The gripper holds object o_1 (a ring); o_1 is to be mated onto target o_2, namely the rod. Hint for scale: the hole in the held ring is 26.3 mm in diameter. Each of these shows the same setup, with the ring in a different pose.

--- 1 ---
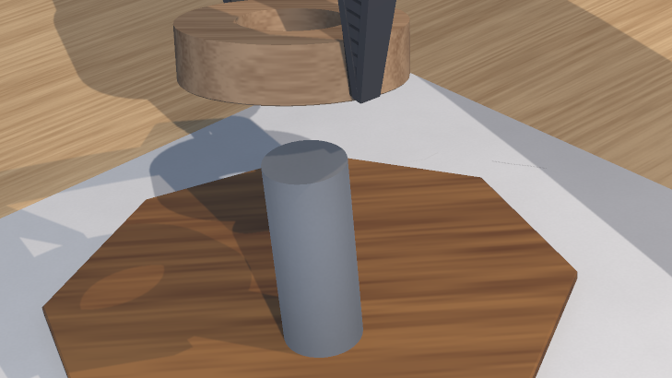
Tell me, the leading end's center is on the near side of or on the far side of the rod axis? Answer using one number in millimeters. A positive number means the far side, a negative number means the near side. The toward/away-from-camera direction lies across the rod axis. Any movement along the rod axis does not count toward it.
1.2
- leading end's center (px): [294, 76]
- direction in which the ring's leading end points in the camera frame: [0.00, 0.93, 0.36]

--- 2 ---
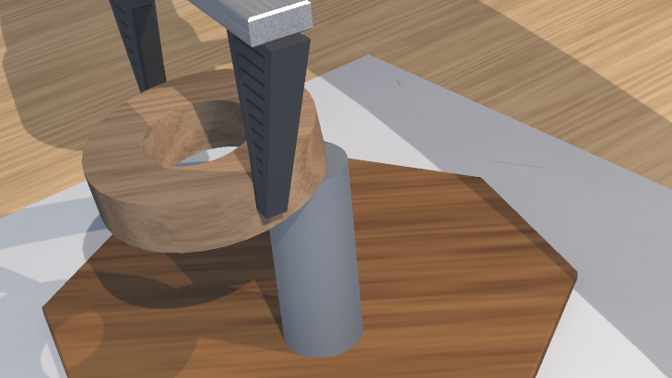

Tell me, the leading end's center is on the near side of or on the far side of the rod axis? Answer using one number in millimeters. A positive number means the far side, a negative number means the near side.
-9.4
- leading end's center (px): [213, 179]
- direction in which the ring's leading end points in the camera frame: [0.16, 0.77, 0.61]

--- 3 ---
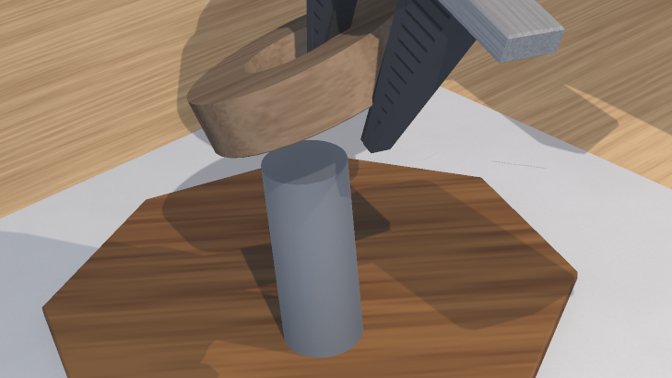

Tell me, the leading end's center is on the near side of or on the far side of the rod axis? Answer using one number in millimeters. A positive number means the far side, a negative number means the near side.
-10.5
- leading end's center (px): [321, 97]
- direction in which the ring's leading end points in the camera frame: [0.41, 0.84, 0.37]
